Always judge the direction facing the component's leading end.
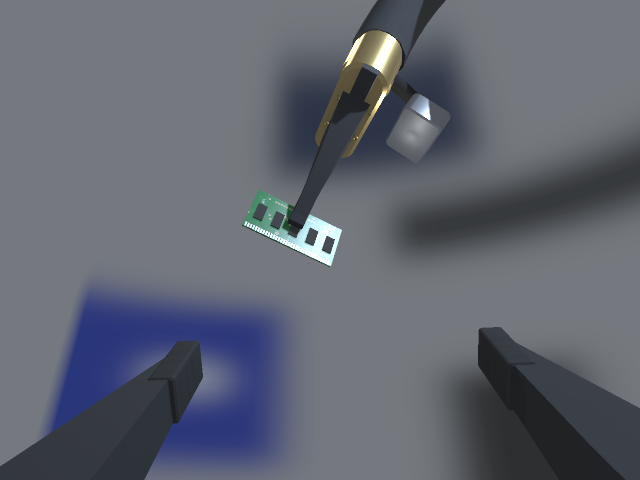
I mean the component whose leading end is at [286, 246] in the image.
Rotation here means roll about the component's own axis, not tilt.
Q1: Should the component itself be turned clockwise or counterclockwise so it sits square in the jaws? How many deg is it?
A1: Counterclockwise, 5 degrees
